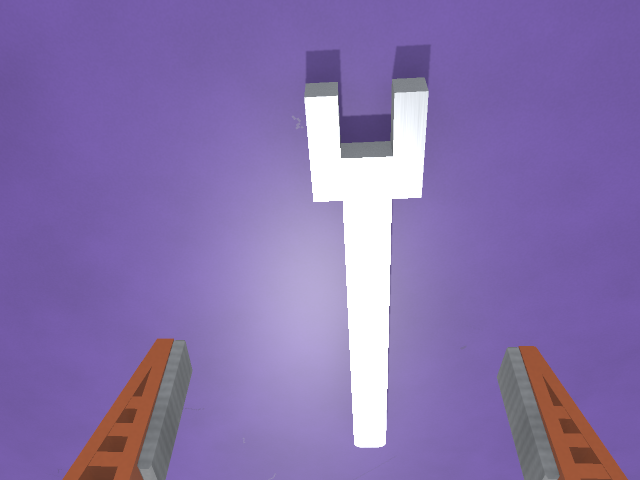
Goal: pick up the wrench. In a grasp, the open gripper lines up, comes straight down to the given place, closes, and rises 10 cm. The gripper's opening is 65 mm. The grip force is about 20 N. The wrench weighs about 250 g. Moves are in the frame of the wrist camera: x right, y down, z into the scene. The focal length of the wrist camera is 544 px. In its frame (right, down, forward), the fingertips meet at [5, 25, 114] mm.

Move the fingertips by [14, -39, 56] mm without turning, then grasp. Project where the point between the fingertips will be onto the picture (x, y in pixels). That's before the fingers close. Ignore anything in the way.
[382, 193]

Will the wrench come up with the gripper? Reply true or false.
false
